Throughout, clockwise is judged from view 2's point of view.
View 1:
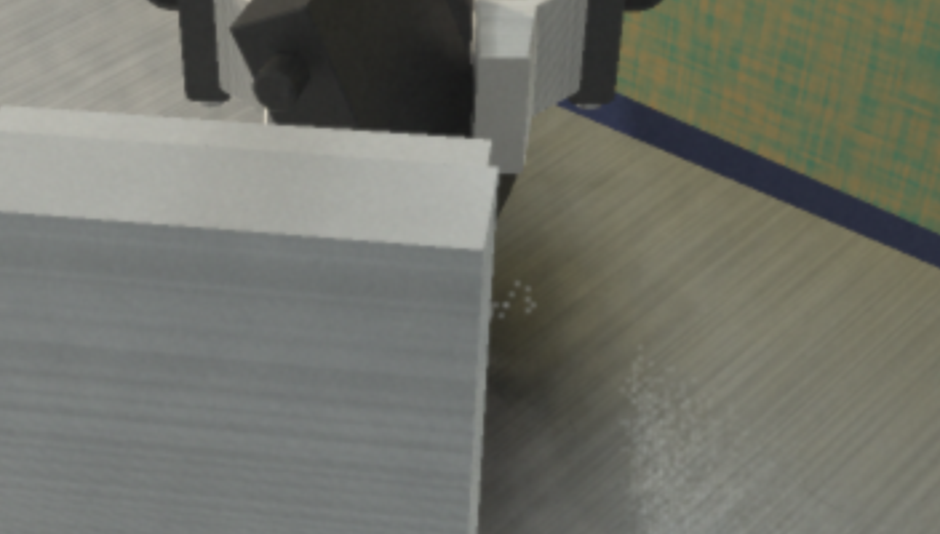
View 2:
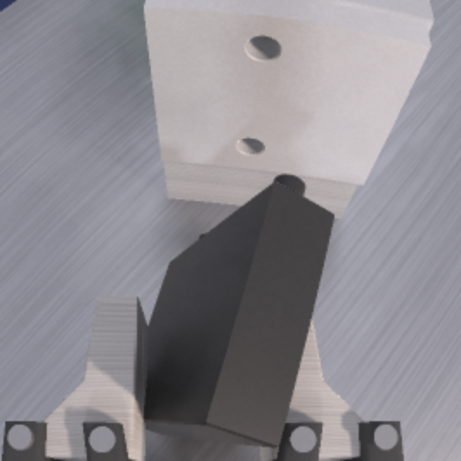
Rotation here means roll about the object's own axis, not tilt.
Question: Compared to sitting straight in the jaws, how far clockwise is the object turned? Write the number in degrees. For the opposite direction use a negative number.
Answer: 24
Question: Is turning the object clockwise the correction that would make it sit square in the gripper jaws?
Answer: no
